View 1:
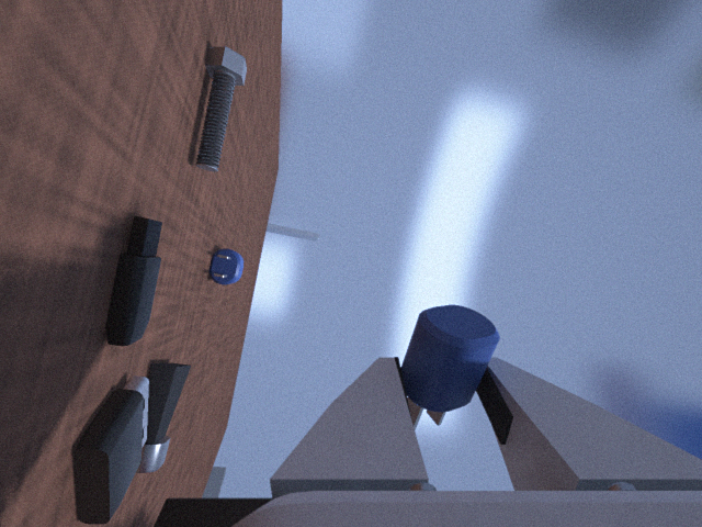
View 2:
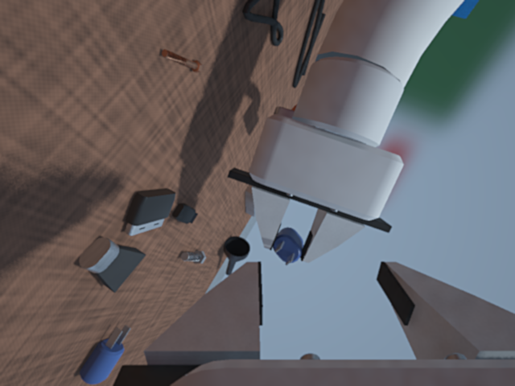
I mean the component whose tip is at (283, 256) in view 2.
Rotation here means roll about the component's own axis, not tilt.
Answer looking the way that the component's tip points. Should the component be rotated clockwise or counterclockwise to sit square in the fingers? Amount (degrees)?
clockwise, 29°

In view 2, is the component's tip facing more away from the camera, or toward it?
toward

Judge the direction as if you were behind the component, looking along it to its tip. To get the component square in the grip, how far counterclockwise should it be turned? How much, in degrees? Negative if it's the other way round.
-29

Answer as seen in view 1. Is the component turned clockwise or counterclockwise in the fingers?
counterclockwise
